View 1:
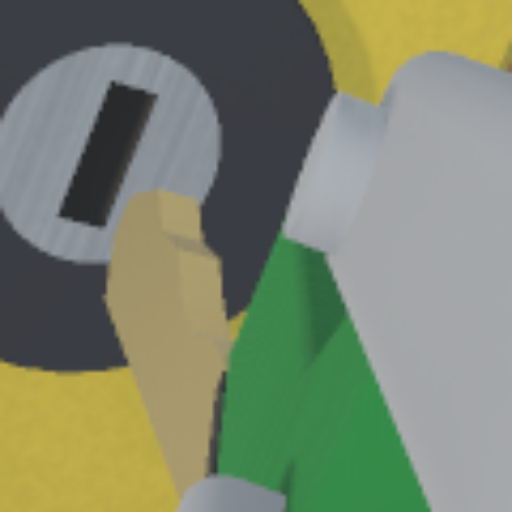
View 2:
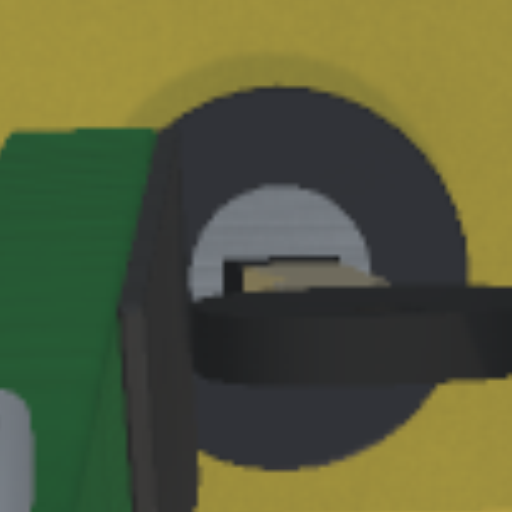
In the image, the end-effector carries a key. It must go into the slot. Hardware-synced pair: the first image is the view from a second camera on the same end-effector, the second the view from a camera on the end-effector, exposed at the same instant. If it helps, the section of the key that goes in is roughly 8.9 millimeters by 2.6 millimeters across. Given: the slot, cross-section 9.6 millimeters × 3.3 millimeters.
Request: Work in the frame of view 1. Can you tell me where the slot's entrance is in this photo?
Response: [107, 155]

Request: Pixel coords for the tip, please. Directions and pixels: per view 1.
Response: [142, 217]

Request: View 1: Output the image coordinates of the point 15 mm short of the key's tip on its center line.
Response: [201, 359]

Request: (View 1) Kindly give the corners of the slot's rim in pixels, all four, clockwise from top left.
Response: [110, 80], [158, 94], [104, 229], [56, 216]

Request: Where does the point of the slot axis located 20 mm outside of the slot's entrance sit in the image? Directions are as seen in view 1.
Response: [197, 292]

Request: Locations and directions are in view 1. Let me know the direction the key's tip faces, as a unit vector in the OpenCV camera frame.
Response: [-0.26, -0.53, 0.81]

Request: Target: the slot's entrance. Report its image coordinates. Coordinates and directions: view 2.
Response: [280, 277]

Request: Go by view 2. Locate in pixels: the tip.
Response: [286, 281]

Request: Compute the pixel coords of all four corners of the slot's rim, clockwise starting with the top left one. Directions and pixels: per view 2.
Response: [222, 258], [338, 255], [339, 296], [223, 299]

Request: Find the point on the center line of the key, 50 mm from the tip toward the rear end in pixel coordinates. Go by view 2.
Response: [398, 348]

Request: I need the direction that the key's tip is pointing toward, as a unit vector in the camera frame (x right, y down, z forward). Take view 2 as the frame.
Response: [-0.13, 0.09, 0.99]

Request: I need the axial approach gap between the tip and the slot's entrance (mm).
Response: 8.2 mm

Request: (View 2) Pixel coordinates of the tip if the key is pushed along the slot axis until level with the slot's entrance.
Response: [287, 273]

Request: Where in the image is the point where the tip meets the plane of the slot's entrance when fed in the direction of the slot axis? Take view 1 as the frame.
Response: [108, 165]

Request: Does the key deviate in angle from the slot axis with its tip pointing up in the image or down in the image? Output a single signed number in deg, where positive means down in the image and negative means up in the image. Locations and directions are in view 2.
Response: 0

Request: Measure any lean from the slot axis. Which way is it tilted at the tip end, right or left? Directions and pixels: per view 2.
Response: left

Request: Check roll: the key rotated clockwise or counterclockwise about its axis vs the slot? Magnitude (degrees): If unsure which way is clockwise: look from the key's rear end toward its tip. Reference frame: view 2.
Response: 0°

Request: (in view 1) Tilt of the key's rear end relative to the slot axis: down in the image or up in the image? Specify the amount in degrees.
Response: Down, 7°
